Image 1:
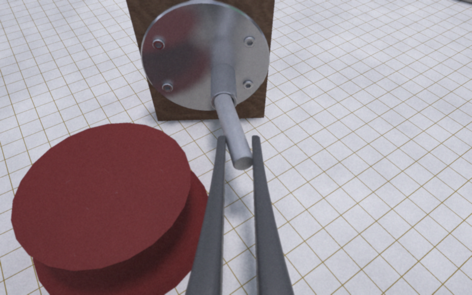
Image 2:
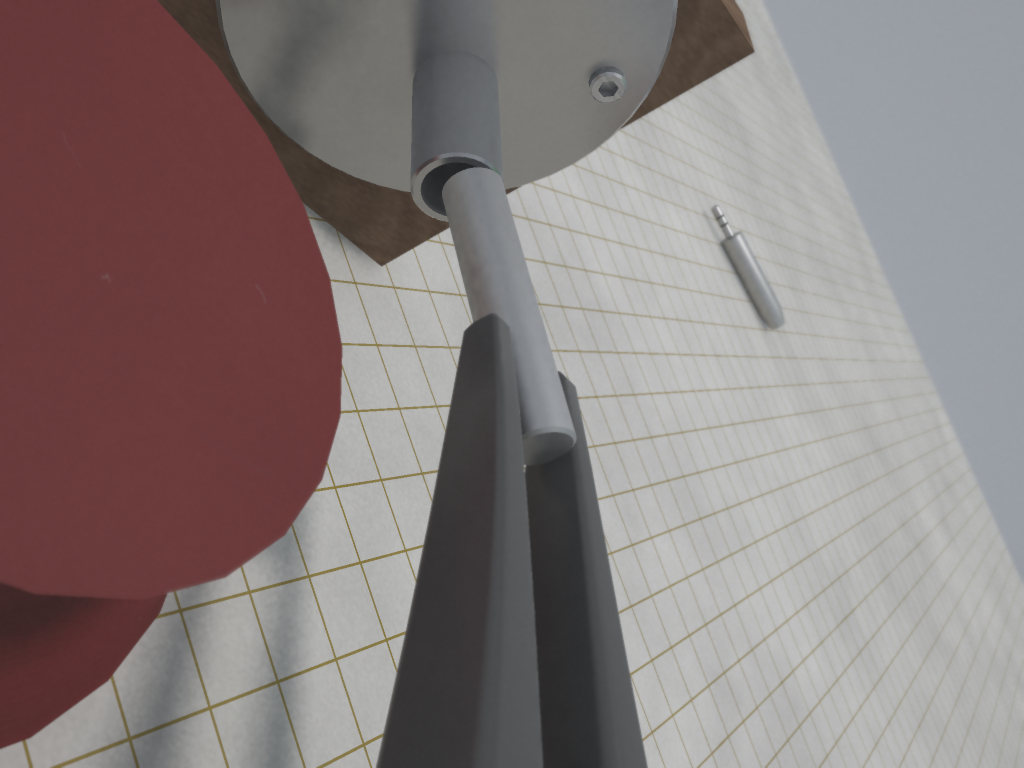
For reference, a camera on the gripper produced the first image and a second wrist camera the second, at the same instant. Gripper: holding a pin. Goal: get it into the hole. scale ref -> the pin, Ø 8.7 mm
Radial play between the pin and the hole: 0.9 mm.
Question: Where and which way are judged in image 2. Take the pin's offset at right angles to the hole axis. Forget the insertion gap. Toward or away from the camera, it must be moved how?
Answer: Away from the camera

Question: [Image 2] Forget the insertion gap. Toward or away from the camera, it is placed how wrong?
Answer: Too much toward the camera

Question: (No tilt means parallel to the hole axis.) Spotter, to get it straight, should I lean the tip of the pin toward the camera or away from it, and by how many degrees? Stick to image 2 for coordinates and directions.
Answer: Away from the camera, 6°

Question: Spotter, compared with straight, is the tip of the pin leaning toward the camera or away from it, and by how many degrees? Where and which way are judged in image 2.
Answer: Toward the camera, 6°

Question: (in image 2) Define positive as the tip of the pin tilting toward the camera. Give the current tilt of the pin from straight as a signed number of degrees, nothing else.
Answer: 6

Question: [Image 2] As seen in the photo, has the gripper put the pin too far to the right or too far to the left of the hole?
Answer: It has put it too far to the right.

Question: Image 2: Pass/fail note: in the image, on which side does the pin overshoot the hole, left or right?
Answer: Right

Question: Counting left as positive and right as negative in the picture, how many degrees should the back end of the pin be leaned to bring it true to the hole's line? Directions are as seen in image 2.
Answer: 10°

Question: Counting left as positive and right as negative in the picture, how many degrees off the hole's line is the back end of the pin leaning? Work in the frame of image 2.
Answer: -10°

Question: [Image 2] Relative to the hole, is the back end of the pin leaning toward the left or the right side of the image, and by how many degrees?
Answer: Toward the right side, 10 degrees
